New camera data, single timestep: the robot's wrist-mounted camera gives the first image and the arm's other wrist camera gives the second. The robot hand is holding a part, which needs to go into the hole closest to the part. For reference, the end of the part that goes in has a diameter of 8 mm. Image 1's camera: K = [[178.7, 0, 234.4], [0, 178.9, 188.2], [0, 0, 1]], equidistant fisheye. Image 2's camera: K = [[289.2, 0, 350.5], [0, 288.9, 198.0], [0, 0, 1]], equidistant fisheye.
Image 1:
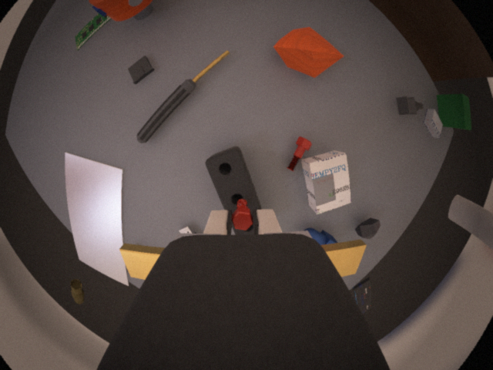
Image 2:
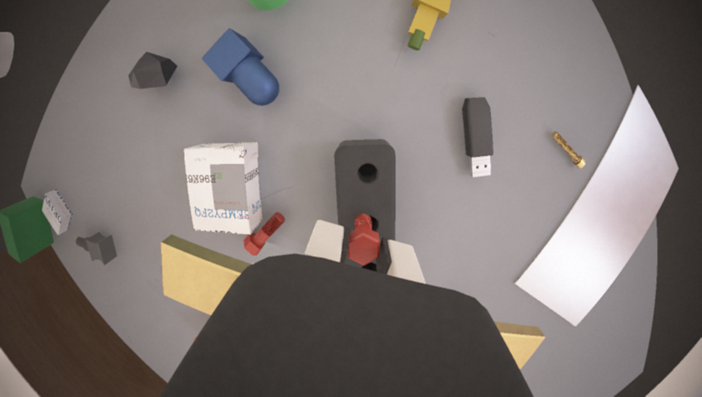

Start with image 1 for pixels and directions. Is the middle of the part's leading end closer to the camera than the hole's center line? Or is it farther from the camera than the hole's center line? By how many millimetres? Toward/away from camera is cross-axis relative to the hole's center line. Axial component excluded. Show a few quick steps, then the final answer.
Image 1: tip at (242, 203), hole at (237, 199)
Image 2: tip at (362, 221), hole at (368, 225)
Let g be the gap along the axis, d the offset away from image 1's camera, and s the offset to the right in image 1
s ≈ 3.9 mm
In image 1 it looks 2.7 mm out along the axis: 0.35 g + 0.94 d - 0.04 s = 2.7
In image 2 it looks -2.3 mm out along the axis: 0.38 g - 0.85 d - 0.37 s = -2.3
Solving: g = 2.5 mm, d = 2.1 mm
So: farther, 2.1 mm
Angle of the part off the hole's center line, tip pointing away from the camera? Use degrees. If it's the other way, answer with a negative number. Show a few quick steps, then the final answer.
If it were straight, the part would be seen about 22° from end-on
It's seen about 22° from end-on
Its rear end leans 22 - 22 = 0°
So: 0
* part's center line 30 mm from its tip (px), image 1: (242, 220)
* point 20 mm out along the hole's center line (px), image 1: (236, 209)
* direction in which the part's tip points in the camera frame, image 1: [0.03, -0.29, 0.96]
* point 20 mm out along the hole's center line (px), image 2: (370, 242)
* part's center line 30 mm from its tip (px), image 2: (363, 249)
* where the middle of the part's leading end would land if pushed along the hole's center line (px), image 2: (362, 219)
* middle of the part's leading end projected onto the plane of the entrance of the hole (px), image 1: (242, 202)
